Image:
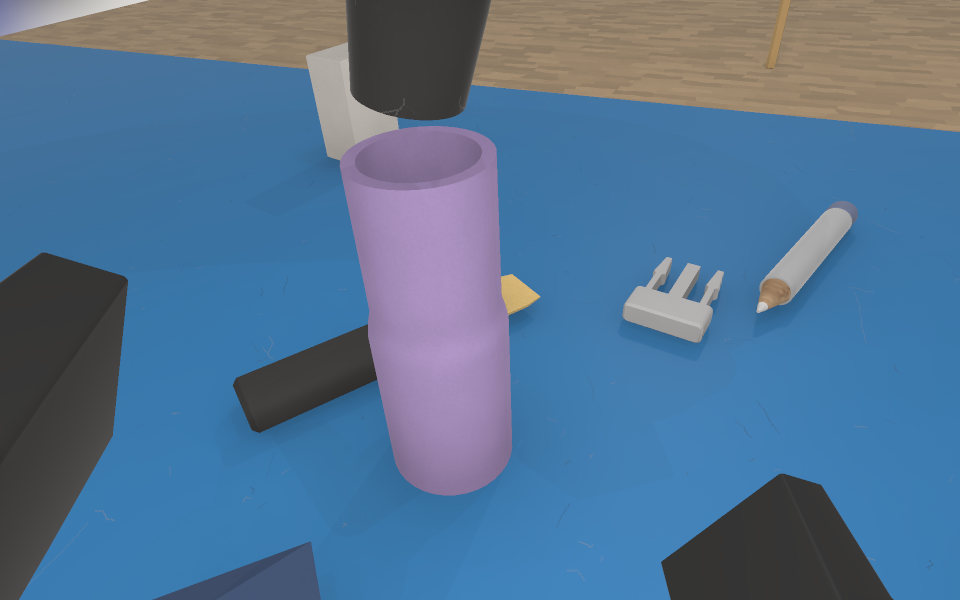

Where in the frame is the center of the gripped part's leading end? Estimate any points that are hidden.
[409, 95]
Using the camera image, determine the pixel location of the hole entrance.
[418, 154]
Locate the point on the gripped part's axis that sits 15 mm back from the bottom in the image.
[415, 25]
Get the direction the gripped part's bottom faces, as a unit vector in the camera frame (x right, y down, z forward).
[-0.17, 0.76, 0.63]
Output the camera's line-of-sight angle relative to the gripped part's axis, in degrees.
69 degrees
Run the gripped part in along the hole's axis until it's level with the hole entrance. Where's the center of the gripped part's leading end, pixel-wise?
[415, 150]
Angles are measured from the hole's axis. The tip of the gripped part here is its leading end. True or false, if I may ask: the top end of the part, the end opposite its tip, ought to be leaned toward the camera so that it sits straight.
False
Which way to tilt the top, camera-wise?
Away from the camera.
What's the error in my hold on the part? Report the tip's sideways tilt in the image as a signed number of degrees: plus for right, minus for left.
-12°
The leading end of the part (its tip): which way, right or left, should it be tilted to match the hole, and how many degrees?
Right, 12°
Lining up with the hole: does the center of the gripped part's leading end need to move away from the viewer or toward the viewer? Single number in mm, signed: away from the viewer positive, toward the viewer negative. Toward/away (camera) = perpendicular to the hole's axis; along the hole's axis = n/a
-2.7
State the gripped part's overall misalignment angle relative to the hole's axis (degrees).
13 degrees
